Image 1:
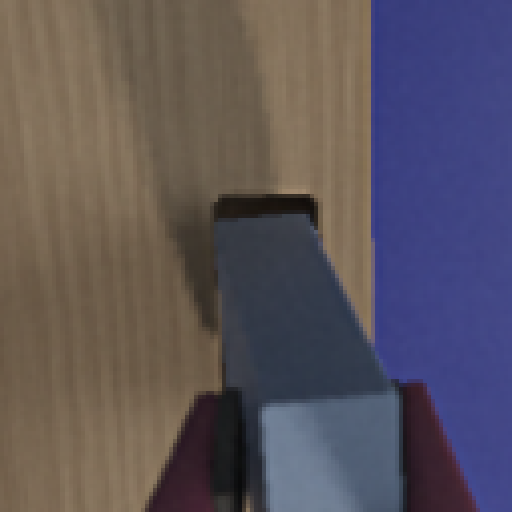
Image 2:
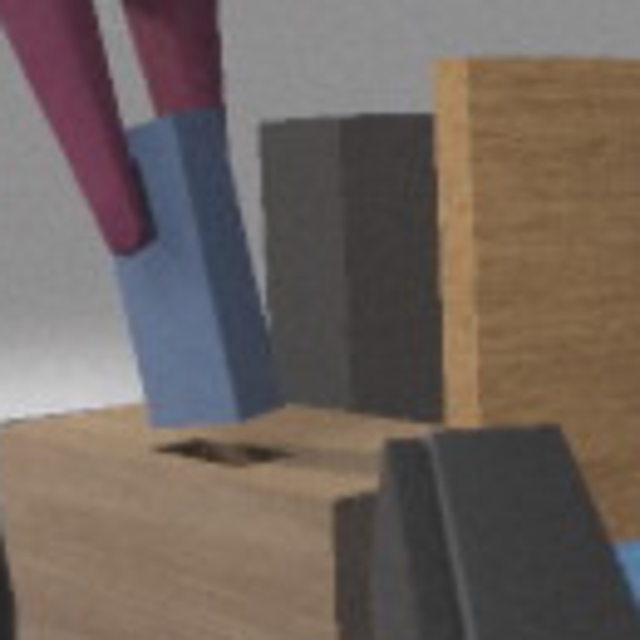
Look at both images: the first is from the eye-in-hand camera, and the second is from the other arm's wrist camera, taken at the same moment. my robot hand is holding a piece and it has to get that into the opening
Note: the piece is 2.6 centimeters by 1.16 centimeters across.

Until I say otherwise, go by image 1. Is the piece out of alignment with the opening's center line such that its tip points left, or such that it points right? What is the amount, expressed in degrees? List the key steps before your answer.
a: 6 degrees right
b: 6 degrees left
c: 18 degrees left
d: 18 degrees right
Tip at (266, 317)
50 mm back along its center line: (327, 504)
If it were straight, that would be at (272, 431)
The difference has a component of 55.4 px right
At about 11.01 px/mm, that's 55.4 / 11.01 = 5.0 mm
Its tail end leans asin(5.0 / 50) = 6° that way, so its tip points left
=> b
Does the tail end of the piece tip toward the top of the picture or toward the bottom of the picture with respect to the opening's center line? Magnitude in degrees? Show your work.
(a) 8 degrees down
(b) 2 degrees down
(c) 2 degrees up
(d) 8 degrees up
Tip at (266, 317)
50 mm back along its center line: (327, 504)
If it were straight, that would be at (272, 431)
The difference has a component of 76.2 px toward the bottom of the picture
At about 10.45 px/mm, that's 76.2 / 10.45 = 7.3 mm
Its tail end leans asin(7.3 / 50) = 8° that way, so its tip points toward the top of the picture
=> a
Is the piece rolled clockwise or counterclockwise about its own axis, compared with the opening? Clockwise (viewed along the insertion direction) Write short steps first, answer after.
Across its tip, its midline runs from (221, 321) to (312, 312)
Matched to the opening, that would run from (221, 319) to (312, 314)
So it's rolled about 2° counterclockwise
=> Counterclockwise
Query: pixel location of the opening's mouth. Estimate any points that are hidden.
(268, 302)
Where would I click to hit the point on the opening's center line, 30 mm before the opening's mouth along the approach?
(271, 356)
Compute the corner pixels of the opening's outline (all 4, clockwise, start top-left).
(212, 196), (317, 193), (321, 403), (221, 406)
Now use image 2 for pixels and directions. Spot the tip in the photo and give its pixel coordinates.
(216, 418)
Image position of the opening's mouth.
(219, 451)
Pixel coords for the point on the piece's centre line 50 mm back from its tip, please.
(156, 153)
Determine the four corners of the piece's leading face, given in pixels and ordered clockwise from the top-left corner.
(150, 429), (196, 414), (286, 407), (239, 423)
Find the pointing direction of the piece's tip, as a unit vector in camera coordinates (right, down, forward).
[0.22, 0.97, 0.11]
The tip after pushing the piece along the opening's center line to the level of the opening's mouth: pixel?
(218, 451)
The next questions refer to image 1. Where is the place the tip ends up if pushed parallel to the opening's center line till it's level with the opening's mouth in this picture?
(266, 307)
